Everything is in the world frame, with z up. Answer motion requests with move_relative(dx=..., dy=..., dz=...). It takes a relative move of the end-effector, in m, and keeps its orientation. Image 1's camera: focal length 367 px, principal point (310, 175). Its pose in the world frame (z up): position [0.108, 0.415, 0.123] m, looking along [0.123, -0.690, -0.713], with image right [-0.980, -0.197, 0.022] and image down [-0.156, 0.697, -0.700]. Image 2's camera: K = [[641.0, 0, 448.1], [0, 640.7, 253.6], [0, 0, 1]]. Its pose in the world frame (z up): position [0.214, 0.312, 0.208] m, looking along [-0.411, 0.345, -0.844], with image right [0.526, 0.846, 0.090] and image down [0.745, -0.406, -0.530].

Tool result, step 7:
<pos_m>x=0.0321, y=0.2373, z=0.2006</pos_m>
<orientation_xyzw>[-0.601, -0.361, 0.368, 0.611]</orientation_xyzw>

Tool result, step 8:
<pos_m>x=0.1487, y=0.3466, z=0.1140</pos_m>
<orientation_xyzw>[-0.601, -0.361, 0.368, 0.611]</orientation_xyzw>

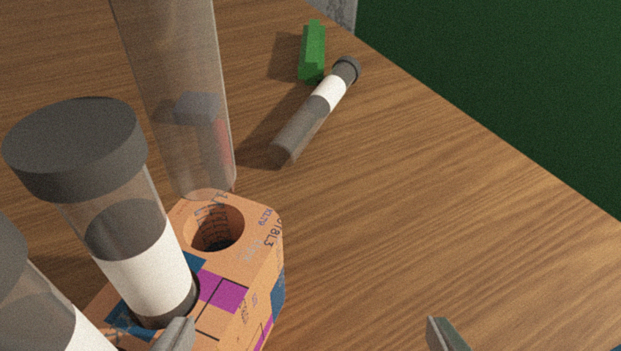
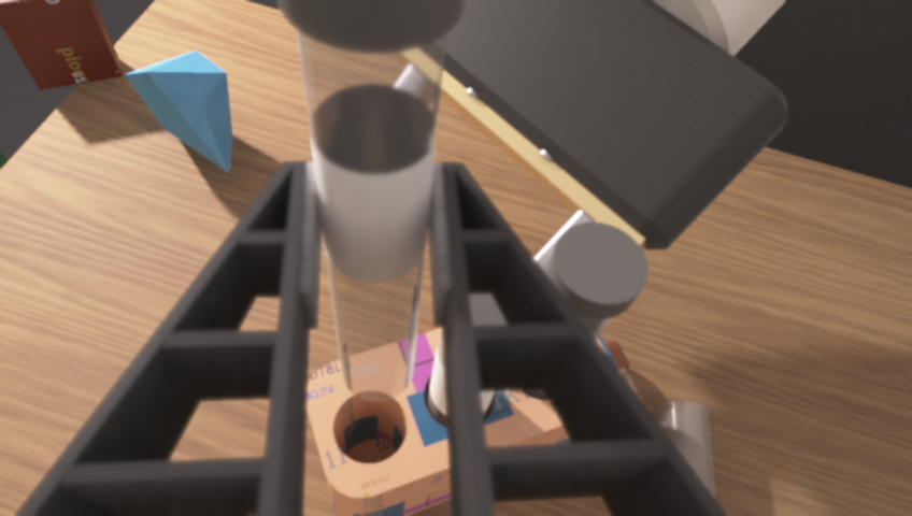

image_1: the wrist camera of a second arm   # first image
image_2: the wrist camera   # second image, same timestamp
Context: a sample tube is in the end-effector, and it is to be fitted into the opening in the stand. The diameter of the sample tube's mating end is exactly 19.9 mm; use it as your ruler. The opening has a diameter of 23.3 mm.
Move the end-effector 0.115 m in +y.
move_relative(dx=0.0000, dy=0.1150, dz=0.0000)

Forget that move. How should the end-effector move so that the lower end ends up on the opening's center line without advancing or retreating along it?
move_relative(dx=0.0042, dy=-0.0049, dz=0.0000)

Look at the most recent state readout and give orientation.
[-0.601, -0.361, 0.368, 0.611]
